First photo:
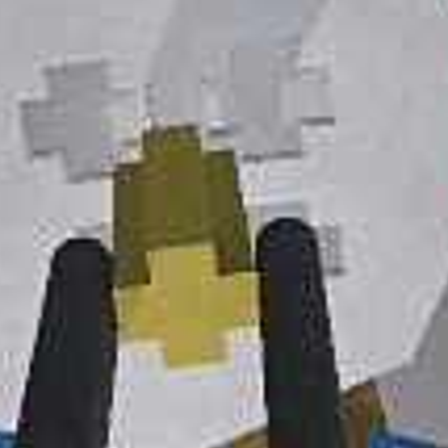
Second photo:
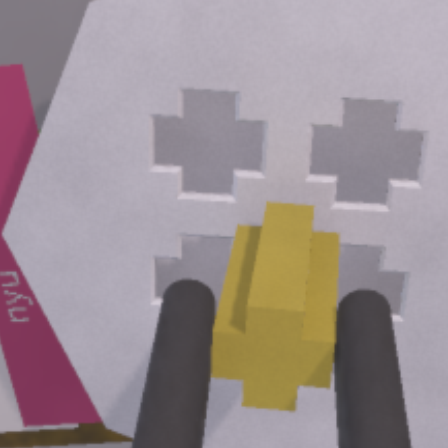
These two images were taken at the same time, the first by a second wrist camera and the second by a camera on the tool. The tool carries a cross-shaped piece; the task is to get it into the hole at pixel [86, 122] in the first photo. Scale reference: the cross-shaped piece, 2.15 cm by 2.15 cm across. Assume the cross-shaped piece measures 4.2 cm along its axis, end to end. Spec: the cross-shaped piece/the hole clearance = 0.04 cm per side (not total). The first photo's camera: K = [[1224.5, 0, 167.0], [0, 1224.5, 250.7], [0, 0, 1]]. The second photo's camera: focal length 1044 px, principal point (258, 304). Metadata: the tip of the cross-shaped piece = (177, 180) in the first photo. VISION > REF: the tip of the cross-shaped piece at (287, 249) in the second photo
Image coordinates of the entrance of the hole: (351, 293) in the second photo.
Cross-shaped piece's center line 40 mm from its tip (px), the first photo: (187, 302)
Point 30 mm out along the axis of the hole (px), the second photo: (355, 371)
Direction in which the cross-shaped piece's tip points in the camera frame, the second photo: [0.09, -0.52, 0.85]
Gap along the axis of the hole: 3.7 mm
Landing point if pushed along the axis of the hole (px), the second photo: (287, 241)
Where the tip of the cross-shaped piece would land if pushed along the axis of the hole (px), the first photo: (177, 170)
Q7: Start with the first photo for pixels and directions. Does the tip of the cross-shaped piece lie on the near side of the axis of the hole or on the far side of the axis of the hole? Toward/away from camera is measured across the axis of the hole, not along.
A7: Far side
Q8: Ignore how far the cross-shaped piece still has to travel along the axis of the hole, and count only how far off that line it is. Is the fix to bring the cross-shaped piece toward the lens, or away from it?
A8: Toward the lens, 8.5 mm.
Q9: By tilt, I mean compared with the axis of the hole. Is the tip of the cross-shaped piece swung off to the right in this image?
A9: No.
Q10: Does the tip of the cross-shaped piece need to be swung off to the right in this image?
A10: Yes.
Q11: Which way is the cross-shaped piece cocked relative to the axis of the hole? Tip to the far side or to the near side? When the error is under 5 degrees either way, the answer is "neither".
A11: neither
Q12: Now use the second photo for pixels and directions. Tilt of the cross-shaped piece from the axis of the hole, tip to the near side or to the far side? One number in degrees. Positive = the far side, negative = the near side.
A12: 0
